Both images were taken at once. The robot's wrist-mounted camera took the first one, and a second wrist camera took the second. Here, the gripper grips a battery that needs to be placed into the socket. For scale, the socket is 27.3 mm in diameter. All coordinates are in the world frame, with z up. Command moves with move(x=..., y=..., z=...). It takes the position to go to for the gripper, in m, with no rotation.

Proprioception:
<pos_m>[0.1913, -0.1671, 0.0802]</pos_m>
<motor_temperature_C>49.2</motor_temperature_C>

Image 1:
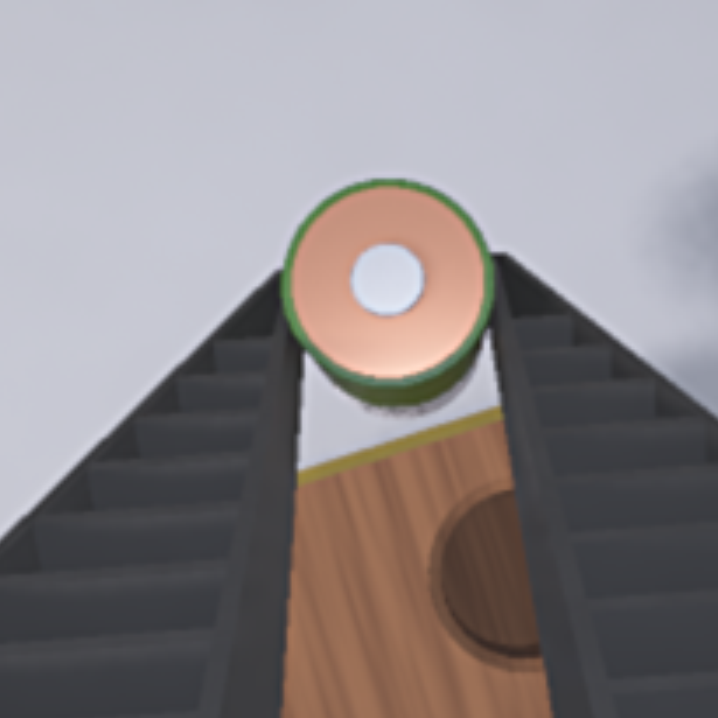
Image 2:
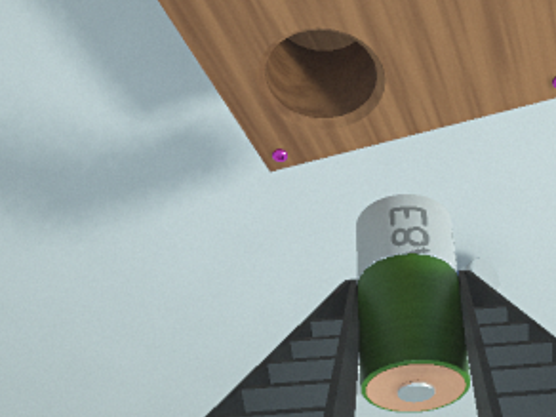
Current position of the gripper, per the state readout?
[0.1913, -0.1671, 0.0802]
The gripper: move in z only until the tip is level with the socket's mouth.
move(x=0.1913, y=-0.1671, z=0.0645)
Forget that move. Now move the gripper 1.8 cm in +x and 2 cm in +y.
move(x=0.2093, y=-0.1471, z=0.0802)
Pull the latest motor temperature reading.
49.2 C
